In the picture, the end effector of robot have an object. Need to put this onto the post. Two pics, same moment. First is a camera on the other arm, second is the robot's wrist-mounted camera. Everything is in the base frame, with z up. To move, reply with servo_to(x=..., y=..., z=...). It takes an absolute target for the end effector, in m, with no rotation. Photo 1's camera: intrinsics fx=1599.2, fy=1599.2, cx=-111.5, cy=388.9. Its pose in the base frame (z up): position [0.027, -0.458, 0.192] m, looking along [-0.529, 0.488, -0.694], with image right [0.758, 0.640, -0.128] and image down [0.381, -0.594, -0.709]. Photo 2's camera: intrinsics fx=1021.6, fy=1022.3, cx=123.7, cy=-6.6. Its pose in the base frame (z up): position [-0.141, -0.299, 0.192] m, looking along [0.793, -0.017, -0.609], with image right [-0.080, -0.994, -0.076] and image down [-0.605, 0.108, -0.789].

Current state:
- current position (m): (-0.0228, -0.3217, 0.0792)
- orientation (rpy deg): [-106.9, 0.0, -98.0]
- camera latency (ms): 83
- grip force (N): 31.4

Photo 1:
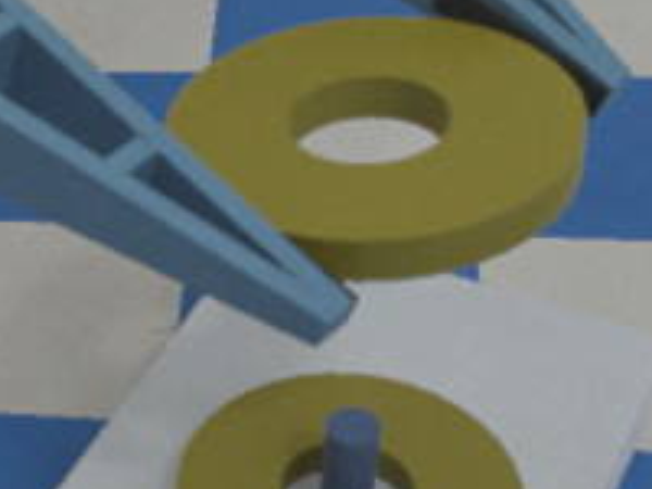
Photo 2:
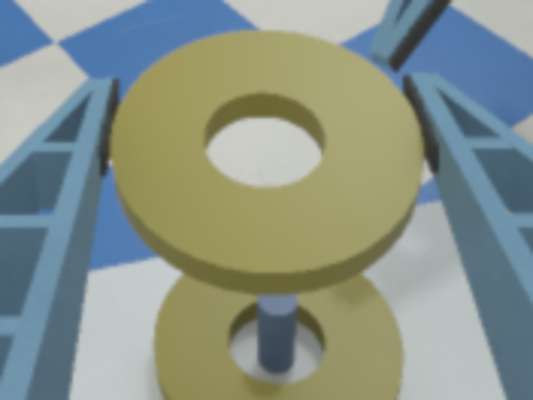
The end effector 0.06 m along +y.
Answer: servo_to(x=-0.0228, y=-0.2617, z=0.0792)
